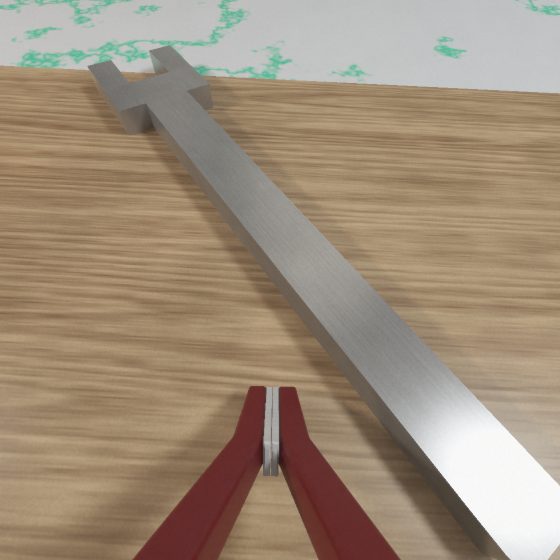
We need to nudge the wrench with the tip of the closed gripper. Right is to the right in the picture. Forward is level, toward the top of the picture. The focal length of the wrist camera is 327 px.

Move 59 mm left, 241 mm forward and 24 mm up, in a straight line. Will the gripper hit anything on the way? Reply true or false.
true

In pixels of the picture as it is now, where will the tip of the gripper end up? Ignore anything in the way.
(187, 8)

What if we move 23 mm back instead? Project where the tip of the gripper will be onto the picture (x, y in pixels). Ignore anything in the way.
(271, 480)
